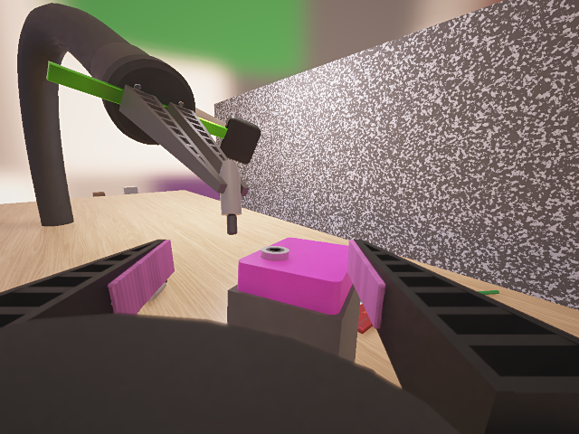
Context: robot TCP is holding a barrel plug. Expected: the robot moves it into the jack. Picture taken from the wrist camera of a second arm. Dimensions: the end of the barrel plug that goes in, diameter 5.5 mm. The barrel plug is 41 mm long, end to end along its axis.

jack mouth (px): (275, 249)
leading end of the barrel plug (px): (232, 234)
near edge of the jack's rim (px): (275, 251)
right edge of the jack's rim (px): (281, 249)
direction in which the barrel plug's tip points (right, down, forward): [0.07, 0.99, -0.11]
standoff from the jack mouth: 0.5 cm
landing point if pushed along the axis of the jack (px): (232, 244)
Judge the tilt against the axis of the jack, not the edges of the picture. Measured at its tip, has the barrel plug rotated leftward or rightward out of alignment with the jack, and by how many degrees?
Rightward, 5°
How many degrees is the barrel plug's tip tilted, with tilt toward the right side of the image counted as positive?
5°
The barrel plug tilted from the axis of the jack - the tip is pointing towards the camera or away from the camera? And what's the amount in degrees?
15° towards
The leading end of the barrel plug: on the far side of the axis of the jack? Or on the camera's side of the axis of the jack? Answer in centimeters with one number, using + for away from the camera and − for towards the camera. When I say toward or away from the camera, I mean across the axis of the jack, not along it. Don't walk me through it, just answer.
0.9
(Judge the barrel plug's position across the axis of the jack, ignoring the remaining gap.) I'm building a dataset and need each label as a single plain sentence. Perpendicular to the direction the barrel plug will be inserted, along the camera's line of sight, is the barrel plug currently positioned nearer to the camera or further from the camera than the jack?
It is positioned further from the camera.
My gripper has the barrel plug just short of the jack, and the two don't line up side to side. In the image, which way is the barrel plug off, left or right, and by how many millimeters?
Left, 23 mm
